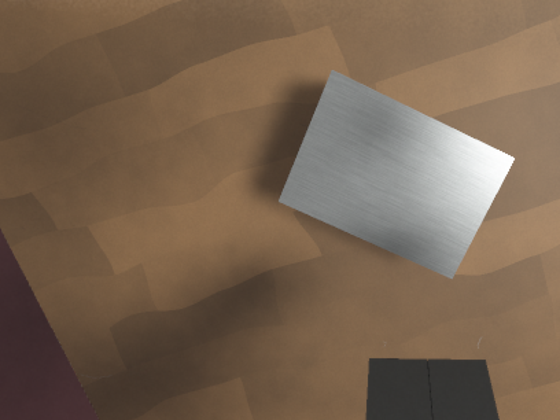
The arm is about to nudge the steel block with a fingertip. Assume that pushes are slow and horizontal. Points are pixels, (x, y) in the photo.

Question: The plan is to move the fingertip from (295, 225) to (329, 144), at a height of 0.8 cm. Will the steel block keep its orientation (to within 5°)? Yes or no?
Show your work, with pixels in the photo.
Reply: In the photo, it goes mostly up.
The center of mass is at (394, 174).
The push's line passes left of the center of mass.
Pushing up, left of the center of mass, turns it clockwise.
Answer: No
